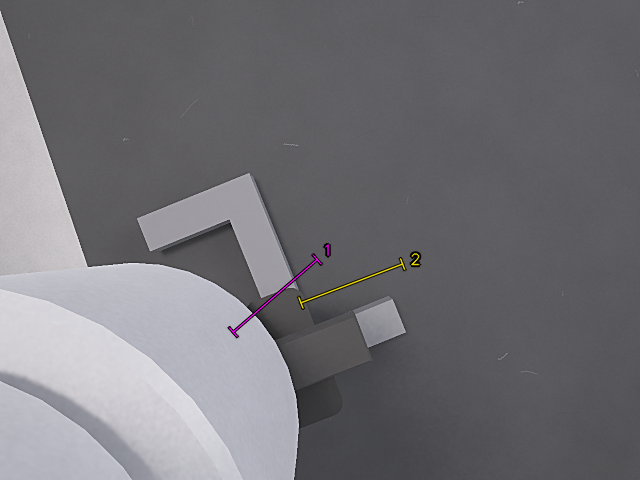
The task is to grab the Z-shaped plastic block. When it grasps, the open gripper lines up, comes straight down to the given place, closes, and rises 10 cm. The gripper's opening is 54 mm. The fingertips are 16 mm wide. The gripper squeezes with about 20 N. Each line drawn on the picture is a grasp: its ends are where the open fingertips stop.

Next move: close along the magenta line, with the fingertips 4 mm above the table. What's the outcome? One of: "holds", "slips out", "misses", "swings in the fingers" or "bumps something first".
holds

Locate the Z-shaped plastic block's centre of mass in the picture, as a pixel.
(272, 274)
